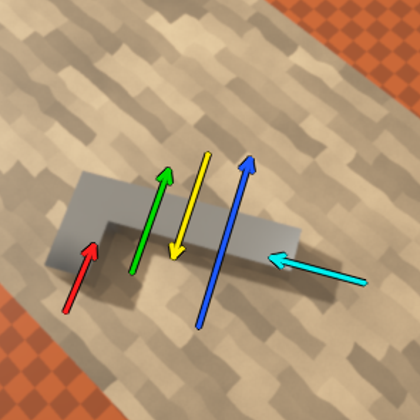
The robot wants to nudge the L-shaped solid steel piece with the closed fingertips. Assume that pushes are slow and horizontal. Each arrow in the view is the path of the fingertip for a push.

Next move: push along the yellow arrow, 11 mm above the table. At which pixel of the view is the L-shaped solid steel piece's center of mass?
[164, 230]

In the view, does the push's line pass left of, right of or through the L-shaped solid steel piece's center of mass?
Right of it

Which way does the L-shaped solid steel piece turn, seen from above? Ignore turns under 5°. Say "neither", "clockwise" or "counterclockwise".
clockwise
